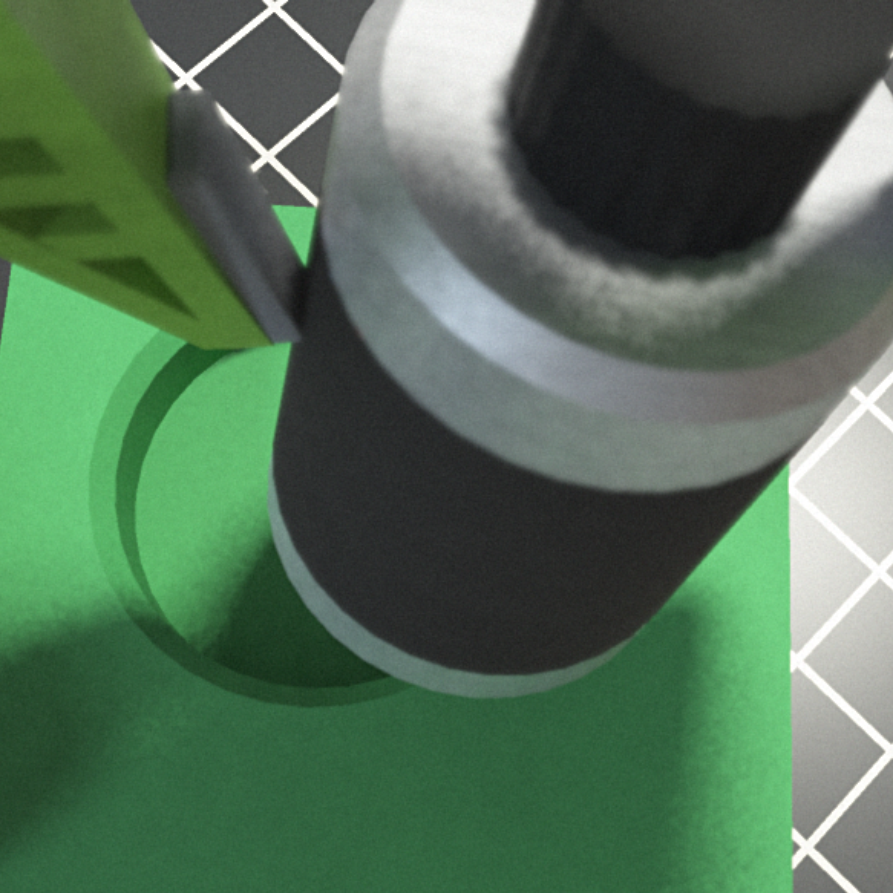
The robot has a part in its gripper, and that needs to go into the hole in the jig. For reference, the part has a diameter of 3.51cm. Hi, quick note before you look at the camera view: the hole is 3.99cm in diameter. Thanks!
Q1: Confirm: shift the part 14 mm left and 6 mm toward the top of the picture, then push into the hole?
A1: Not yet. Tilt the part's back end 11 deg left and 10 deg toward the bottom of the picture, pivoting on its bottom. Then make that move, and slide it straight in.
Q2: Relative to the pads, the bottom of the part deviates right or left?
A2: Left
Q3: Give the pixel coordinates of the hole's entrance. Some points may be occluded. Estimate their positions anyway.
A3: [324, 476]
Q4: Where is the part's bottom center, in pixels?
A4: [475, 506]
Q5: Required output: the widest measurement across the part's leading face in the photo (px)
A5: 364
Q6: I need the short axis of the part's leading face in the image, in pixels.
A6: 324
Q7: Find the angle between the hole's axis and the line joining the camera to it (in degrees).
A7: 16
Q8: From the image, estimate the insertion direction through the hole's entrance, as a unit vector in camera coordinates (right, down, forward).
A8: [-0.08, 0.27, 0.96]
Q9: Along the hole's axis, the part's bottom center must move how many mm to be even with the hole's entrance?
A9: 15 mm
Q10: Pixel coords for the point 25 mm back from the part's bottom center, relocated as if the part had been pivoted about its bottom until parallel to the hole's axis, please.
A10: [476, 417]
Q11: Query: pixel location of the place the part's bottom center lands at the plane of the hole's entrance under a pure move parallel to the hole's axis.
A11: [474, 545]
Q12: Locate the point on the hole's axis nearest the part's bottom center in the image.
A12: [308, 429]
